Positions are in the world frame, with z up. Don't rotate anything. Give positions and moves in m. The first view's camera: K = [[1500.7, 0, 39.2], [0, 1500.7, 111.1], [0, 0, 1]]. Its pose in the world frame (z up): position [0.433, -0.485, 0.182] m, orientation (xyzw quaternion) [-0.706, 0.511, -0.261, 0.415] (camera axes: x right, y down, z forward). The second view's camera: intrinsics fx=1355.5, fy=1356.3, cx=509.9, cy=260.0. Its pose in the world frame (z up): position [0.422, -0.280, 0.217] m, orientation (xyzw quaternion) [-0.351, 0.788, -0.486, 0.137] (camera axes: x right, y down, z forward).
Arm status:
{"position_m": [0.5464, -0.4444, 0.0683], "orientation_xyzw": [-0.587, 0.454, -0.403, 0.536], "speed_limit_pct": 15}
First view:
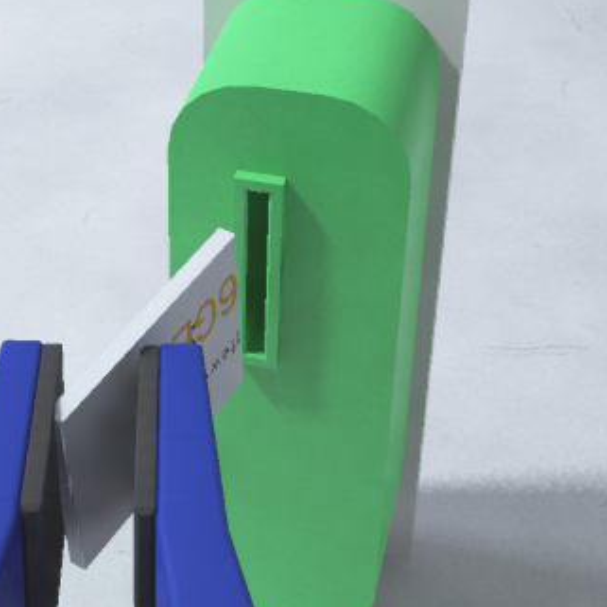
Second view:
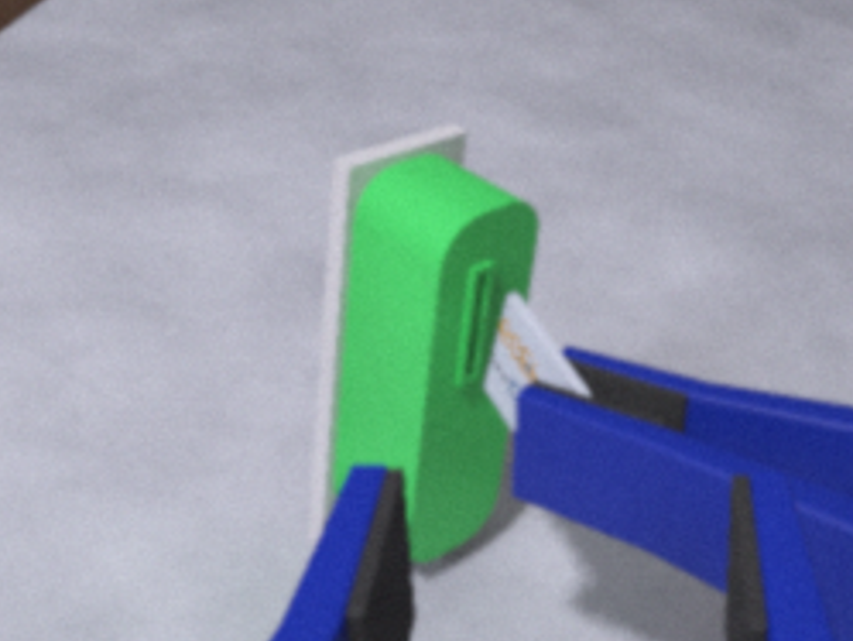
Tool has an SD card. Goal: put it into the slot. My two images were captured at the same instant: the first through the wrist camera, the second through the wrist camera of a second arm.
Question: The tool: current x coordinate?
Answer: 0.5464 m

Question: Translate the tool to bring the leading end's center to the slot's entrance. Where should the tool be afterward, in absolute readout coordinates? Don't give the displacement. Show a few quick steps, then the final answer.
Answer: Now at [0.5464, -0.4444, 0.0683]
Move by [0.0073, -0.0011, -0.0009]
x: 0.5464 + 0.0073 = 0.5537
y: -0.4444 - 0.0011 = -0.4455
z: 0.0683 - 0.0009 = 0.0674
Answer: [0.5537, -0.4455, 0.0674]

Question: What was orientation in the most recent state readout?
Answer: [-0.587, 0.454, -0.403, 0.536]

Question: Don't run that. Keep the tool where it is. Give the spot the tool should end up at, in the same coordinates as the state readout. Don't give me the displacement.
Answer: [0.5464, -0.4444, 0.0683]
